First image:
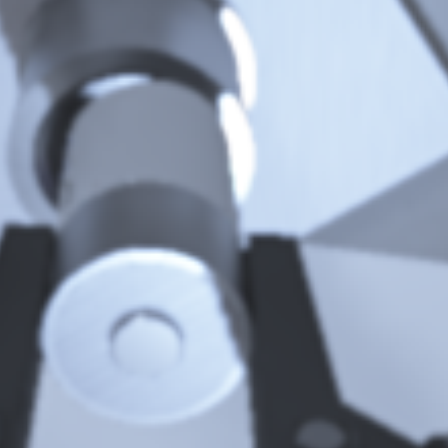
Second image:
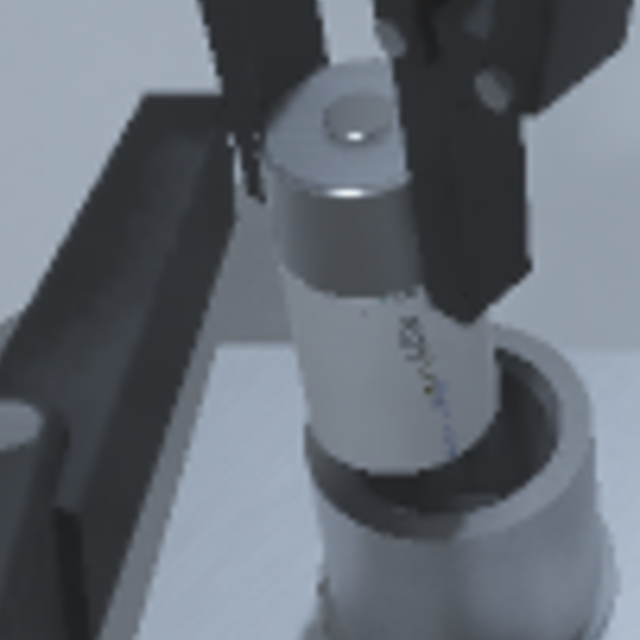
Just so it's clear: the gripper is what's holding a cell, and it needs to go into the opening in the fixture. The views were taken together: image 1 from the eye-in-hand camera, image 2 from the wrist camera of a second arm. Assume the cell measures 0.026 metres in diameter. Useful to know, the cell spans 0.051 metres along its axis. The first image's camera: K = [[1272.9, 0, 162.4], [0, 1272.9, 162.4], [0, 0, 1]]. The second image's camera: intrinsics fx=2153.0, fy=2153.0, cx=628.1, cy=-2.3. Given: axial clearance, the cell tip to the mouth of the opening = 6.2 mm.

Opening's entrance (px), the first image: (128, 160)
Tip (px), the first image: (150, 154)
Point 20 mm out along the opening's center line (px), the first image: (123, 221)
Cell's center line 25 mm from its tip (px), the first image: (148, 236)
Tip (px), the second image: (404, 401)
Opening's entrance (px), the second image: (448, 425)
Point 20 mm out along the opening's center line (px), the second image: (435, 324)
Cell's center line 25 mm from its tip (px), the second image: (383, 269)
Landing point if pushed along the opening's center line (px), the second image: (408, 432)
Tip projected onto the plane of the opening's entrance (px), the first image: (151, 137)
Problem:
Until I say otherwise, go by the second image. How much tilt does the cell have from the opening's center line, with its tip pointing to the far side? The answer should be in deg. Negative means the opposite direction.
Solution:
-1
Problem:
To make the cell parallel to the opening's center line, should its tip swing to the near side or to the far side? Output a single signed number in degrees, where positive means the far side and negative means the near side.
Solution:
1
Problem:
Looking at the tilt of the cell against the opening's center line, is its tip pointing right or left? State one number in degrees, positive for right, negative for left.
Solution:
0
